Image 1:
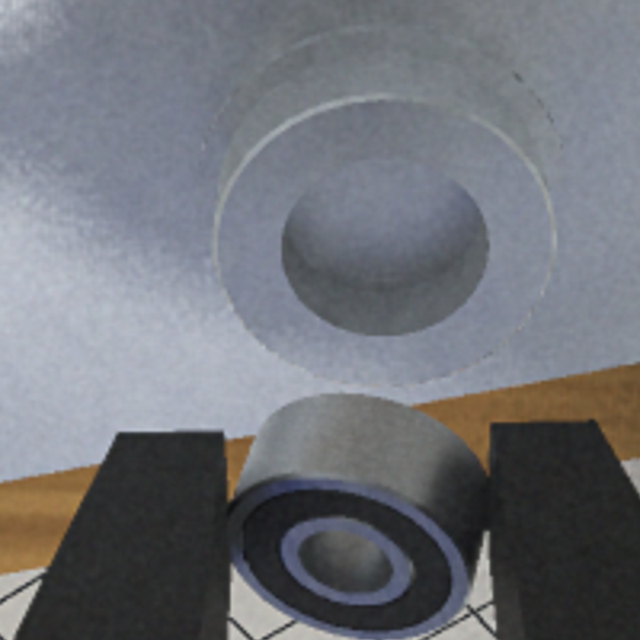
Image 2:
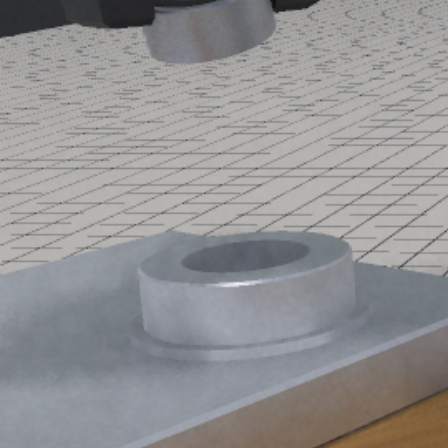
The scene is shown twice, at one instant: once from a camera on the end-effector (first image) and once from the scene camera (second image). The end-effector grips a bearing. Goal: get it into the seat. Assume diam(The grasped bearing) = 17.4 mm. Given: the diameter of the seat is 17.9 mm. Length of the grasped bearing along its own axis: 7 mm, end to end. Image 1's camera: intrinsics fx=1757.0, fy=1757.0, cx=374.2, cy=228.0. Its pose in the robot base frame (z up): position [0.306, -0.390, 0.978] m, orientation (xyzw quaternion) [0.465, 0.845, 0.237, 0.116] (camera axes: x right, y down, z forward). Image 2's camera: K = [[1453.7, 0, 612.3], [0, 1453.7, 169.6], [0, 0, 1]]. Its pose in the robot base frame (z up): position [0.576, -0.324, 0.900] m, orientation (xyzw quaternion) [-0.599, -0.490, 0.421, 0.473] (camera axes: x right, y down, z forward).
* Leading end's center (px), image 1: (370, 480)
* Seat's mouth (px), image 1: (385, 250)
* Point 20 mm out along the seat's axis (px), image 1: (392, 386)
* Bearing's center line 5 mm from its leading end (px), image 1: (353, 534)
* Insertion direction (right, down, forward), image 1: [-0.02, -0.51, 0.86]
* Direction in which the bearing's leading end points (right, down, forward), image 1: [0.23, -0.64, 0.73]
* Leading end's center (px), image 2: (212, 36)
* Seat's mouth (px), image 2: (246, 255)
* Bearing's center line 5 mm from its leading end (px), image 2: (203, 2)
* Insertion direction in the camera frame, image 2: [0.04, 0.98, 0.20]
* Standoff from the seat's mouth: 31 mm
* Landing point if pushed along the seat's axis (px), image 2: (233, 258)
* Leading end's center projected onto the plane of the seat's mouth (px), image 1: (362, 249)

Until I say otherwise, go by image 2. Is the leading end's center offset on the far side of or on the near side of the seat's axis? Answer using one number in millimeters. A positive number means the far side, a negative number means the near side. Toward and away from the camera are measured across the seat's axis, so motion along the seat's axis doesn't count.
-1

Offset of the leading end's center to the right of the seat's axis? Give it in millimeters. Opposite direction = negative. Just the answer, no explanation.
-2

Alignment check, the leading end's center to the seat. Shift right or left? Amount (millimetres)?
2 mm right

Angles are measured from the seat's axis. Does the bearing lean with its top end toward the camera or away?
toward
